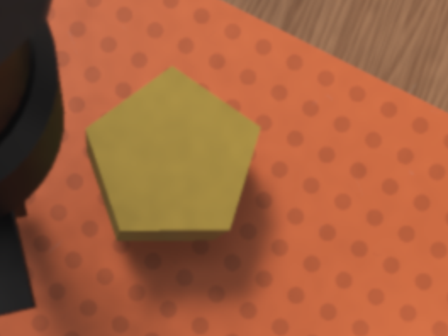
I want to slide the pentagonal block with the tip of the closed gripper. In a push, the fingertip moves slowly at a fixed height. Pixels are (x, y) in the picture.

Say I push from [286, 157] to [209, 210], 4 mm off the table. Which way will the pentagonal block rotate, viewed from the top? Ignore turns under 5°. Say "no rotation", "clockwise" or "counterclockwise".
clockwise
